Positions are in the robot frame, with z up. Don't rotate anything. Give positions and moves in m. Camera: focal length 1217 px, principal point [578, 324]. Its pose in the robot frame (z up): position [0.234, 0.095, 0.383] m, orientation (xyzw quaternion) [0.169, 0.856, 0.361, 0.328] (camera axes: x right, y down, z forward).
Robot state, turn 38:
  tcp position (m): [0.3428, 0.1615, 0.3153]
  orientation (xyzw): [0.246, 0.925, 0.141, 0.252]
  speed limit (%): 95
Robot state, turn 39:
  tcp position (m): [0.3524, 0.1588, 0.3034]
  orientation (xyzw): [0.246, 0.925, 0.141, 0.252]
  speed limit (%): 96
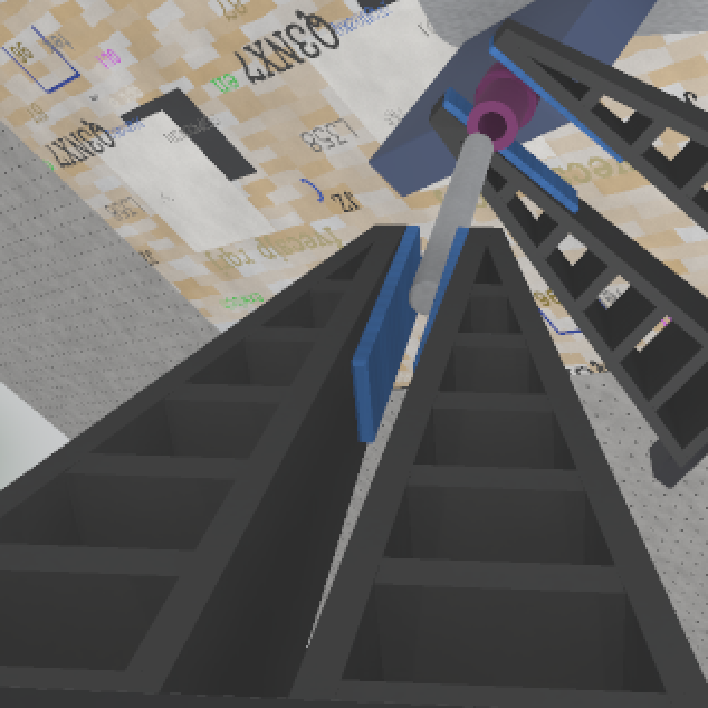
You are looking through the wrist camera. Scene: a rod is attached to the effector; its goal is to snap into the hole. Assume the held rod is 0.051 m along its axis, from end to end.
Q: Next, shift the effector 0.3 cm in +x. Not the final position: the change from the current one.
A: [0.0030, 0.0000, 0.0000]
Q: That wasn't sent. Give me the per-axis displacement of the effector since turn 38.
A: [0.0096, -0.0027, -0.0119]
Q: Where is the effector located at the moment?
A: [0.3524, 0.1588, 0.3034]
